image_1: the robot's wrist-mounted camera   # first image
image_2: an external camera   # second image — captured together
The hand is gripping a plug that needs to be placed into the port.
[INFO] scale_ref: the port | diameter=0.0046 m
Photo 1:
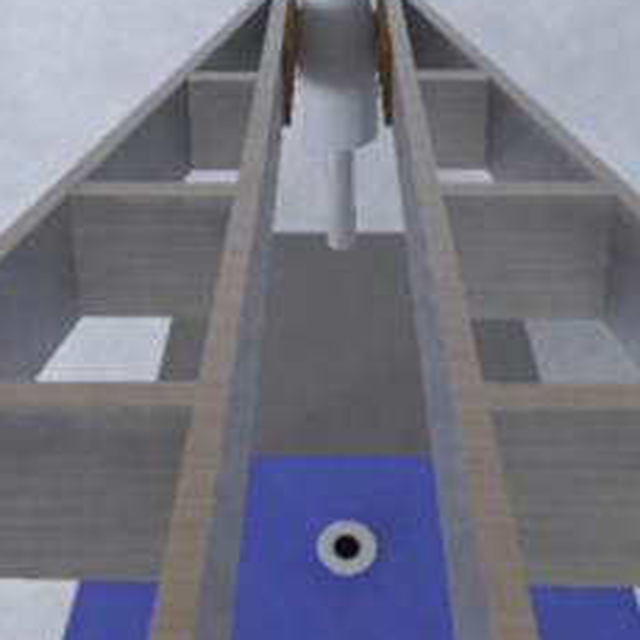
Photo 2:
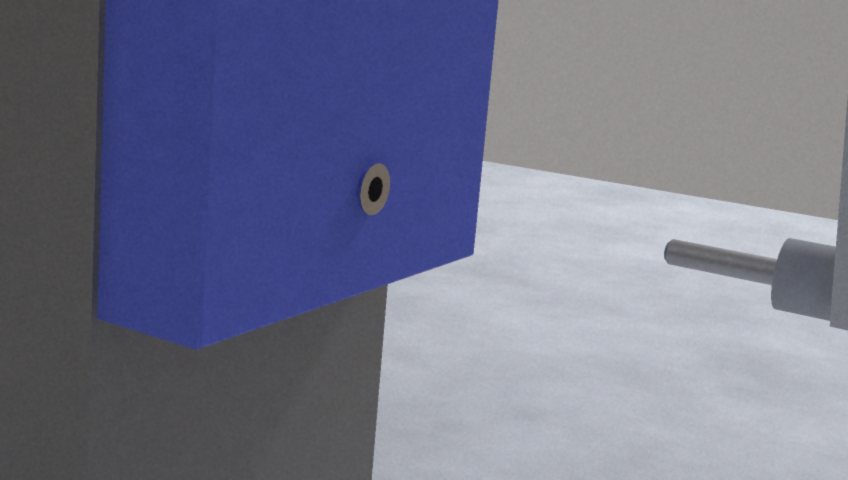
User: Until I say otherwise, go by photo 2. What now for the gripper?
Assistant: It's lined up and straight, so guide it straight in.
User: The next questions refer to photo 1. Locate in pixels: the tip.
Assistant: (342, 244)
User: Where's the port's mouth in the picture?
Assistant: (346, 547)
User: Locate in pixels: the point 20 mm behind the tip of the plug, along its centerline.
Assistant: (338, 117)
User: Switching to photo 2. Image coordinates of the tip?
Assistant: (667, 250)
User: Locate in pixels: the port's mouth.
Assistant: (375, 189)
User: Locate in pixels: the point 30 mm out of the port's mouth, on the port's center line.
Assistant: (527, 221)
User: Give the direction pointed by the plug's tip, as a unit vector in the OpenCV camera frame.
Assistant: [-0.86, -0.19, 0.48]
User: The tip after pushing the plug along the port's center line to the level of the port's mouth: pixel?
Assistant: (376, 189)
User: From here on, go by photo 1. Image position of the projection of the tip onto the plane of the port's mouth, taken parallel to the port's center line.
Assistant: (344, 547)
